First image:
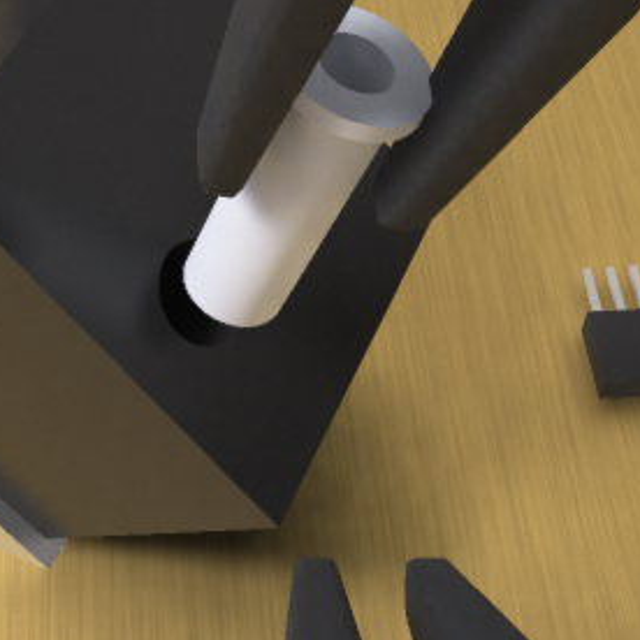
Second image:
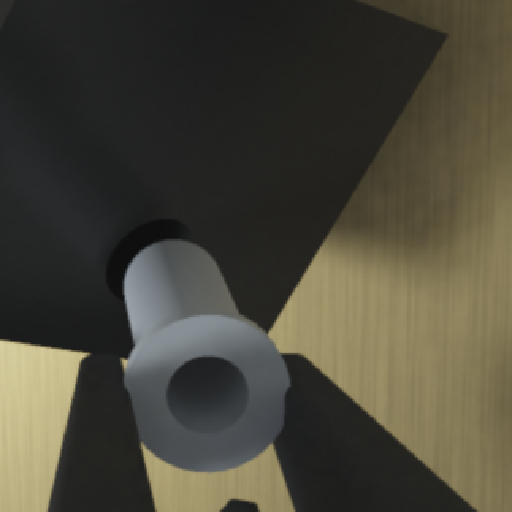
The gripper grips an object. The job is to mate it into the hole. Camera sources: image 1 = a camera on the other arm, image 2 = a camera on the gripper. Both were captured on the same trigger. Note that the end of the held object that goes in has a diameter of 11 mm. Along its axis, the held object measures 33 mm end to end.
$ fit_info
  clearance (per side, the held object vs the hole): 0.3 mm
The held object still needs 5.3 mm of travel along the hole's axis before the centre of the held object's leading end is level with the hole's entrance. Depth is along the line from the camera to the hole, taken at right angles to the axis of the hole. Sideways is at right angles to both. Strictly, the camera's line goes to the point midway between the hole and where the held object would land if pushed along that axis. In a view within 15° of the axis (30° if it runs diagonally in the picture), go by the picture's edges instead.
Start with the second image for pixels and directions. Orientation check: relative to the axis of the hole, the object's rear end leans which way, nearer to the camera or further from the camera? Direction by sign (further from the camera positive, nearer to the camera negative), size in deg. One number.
-31.2
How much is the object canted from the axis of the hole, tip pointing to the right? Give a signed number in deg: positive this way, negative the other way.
6.6
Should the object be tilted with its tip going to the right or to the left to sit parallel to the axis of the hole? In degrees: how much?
left, 6.6°
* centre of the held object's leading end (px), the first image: (233, 283)
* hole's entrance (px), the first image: (200, 292)
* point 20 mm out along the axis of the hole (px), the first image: (335, 260)
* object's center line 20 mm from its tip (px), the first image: (303, 157)
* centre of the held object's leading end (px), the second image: (173, 287)
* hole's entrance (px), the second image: (151, 261)
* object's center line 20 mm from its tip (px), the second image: (192, 347)
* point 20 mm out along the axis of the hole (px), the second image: (240, 369)
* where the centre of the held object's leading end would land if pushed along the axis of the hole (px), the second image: (151, 260)
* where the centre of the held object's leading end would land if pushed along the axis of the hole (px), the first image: (200, 291)
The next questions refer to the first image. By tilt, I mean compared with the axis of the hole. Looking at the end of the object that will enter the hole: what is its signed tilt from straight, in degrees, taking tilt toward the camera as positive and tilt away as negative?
-12.2°
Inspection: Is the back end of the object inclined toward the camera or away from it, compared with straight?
The back end is inclined 12.2° toward the camera.
